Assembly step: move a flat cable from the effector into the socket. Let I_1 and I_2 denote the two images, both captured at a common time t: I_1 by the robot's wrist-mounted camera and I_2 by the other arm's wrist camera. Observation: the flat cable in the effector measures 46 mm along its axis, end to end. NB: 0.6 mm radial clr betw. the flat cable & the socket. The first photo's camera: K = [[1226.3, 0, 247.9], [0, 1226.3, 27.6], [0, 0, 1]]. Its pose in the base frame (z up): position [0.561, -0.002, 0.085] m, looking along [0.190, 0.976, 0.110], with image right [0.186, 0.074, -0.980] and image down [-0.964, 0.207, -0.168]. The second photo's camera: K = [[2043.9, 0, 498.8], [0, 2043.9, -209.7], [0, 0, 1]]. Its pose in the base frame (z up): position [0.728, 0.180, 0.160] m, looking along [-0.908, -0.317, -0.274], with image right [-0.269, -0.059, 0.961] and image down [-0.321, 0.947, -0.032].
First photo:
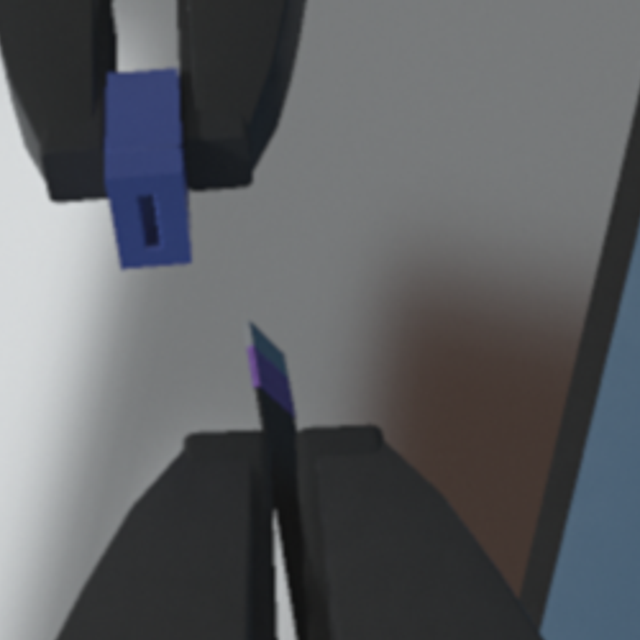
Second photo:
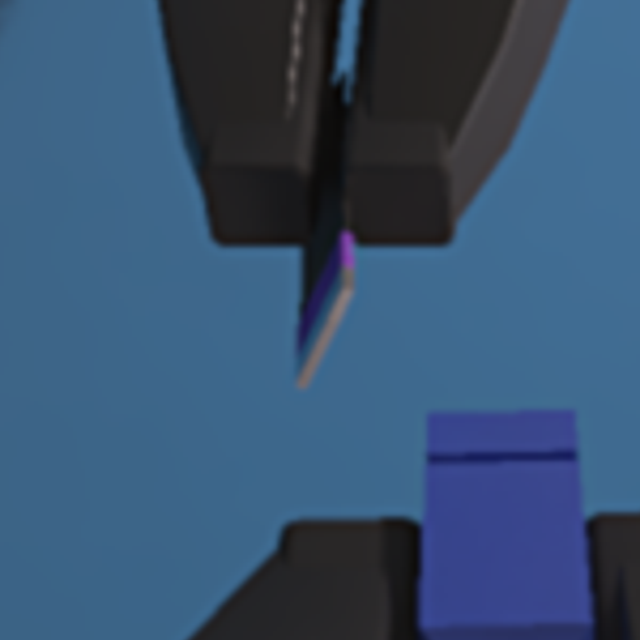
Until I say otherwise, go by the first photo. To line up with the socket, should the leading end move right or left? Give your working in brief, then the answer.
Leading end at (263, 338), socket at (150, 223)
Gap along the axis ≈ 23.4 mm
Pushed straight in, it lands at (251, 207)
Its miss has a component of 101.9 px right
Scale that way ≈ 6.64 px/mm
Offset = 101.9 / 6.64 = 15.3 mm
Answer: Left
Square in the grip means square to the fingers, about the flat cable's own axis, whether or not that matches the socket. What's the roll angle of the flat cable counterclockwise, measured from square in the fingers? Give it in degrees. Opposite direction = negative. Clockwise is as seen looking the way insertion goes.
26
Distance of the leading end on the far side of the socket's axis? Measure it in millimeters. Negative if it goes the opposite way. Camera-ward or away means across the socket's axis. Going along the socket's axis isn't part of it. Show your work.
The first photo: leading end at (263, 338), socket at (150, 223)
The second photo: leading end at (324, 338), socket at (503, 525)
Let g be the gap along the axis, d the offset away from the first photo's camera, and s the offset to the right in the first photo
s ≈ 15.3 mm
In the first photo it looks 15.8 mm out along the axis: 0.76 g + 0.65 d - 0.04 s = 15.8
In the second photo it looks 15.8 mm out along the axis: 0.62 g - 0.78 d - 0.03 s = 15.8
Solving: g = 23.5 mm, d = -2.2 mm
Answer: -2.2
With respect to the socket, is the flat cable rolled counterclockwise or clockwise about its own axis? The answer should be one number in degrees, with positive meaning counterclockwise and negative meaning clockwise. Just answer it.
26
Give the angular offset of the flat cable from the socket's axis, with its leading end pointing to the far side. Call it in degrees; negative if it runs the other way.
-2
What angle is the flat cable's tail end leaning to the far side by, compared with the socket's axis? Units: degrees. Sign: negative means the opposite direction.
2
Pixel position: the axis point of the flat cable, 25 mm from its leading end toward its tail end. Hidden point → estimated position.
(294, 513)
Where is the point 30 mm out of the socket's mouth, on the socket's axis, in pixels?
(152, 396)
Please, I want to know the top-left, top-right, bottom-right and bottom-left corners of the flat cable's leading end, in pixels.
(242, 321), (248, 319), (284, 353), (278, 356)
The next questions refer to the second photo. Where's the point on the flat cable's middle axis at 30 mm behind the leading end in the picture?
(324, 180)
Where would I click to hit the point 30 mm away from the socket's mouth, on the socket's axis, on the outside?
(498, 308)
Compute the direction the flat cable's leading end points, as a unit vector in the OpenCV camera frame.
[0.08, 0.28, -0.96]
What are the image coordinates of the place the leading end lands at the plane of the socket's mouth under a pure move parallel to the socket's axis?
(303, 513)
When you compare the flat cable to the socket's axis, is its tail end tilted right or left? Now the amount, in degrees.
Left, 4°
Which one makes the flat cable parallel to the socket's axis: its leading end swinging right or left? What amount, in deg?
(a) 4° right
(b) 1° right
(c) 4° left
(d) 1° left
c
